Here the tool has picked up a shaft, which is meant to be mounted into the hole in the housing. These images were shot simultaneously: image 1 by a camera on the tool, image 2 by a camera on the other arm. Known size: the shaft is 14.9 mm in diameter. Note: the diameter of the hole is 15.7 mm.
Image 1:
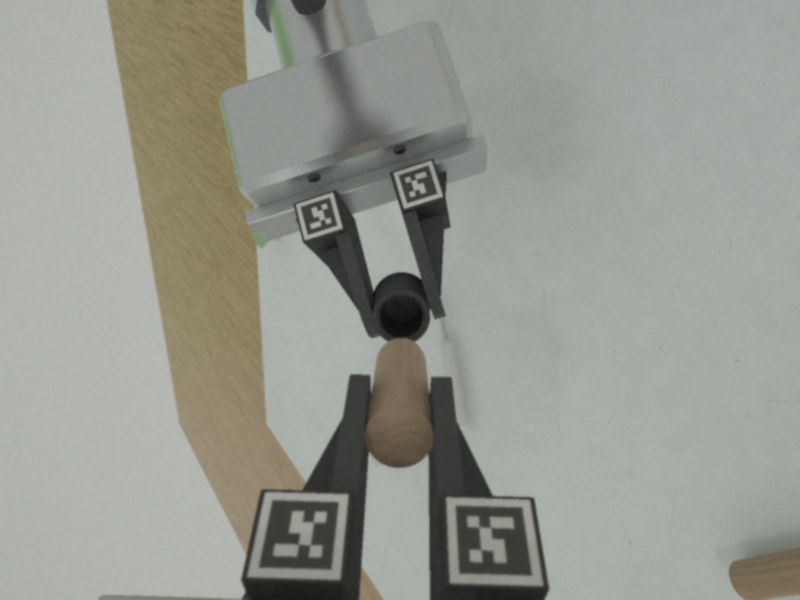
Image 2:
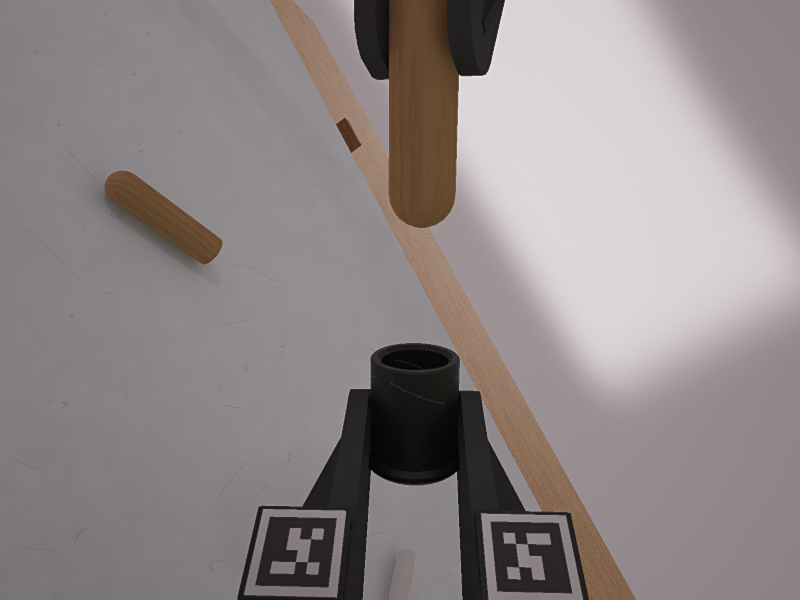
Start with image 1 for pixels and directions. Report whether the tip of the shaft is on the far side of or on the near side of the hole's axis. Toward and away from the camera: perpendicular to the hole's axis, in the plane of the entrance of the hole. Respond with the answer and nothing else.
Far side
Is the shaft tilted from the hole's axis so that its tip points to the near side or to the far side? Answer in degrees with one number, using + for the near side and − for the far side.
0
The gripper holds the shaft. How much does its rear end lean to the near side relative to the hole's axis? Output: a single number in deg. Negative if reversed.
0
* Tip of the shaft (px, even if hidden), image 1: (401, 355)
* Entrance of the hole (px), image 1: (401, 317)
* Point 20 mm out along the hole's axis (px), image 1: (401, 333)
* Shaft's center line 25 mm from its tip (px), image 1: (400, 385)
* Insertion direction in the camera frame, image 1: [0.01, -0.23, 0.97]
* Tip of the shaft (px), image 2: (421, 227)
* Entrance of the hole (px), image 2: (415, 356)
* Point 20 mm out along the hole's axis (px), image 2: (416, 271)
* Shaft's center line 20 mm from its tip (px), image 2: (423, 135)
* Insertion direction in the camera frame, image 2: [0.00, 0.97, 0.24]
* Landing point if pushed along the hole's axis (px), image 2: (420, 350)
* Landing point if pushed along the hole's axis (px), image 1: (401, 328)
